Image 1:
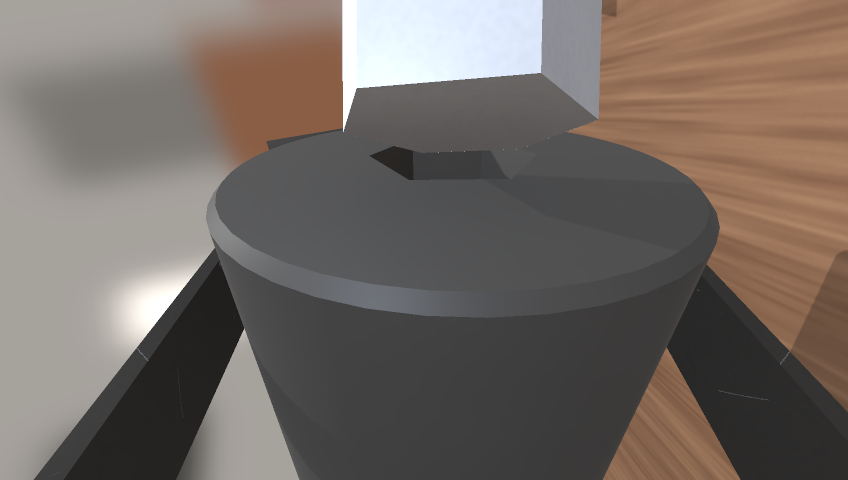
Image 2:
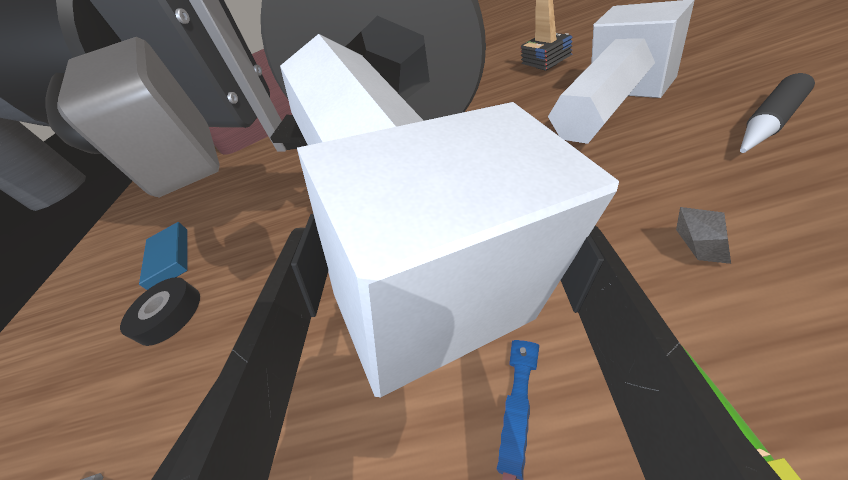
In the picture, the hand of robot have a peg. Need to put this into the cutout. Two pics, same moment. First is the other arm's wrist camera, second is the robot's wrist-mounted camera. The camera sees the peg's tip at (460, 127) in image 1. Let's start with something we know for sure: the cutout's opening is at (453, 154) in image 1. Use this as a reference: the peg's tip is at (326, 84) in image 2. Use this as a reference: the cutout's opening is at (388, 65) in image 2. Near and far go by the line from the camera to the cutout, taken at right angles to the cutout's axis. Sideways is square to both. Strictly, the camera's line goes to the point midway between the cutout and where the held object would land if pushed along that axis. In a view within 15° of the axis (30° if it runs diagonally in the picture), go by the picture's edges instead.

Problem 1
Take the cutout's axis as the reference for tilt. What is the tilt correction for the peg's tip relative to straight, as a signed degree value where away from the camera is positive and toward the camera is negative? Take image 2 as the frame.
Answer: -13°
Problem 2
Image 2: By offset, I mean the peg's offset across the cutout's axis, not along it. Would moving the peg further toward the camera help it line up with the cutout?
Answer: Yes
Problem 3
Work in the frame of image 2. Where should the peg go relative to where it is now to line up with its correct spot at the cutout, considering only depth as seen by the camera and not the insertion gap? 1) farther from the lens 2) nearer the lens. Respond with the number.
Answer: 2
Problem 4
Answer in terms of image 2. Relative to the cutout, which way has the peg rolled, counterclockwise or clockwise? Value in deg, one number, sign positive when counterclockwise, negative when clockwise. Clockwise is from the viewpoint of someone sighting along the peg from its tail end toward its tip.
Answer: -13
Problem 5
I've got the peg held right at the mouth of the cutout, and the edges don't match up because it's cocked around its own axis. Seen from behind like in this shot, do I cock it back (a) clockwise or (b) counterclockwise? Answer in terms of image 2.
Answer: b
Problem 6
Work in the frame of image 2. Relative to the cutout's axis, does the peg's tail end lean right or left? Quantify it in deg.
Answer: 24 degrees right
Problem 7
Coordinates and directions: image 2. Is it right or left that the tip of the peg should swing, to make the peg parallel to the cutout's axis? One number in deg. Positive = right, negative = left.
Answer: 24
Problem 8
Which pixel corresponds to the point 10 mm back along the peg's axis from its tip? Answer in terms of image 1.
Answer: (461, 45)
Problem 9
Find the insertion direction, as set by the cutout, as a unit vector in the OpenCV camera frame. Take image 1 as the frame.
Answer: [0.01, 0.87, 0.49]
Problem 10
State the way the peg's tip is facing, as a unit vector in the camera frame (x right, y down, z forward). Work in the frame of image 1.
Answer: [-0.01, 1.00, 0.04]
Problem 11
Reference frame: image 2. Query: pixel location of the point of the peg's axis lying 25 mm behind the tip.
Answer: (350, 118)
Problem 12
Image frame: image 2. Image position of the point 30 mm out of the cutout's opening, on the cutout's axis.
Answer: (382, 112)
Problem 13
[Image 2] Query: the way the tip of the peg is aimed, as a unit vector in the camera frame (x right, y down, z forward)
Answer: [-0.46, -0.68, 0.57]
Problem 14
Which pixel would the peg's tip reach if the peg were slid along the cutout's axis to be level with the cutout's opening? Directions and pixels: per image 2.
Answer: (330, 70)
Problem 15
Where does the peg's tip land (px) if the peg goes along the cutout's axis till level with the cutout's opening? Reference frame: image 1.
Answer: (457, 197)
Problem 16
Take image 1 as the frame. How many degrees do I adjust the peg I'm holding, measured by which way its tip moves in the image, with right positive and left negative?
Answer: -2°
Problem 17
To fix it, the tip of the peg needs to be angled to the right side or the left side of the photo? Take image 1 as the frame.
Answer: It needs to be angled to the left side.
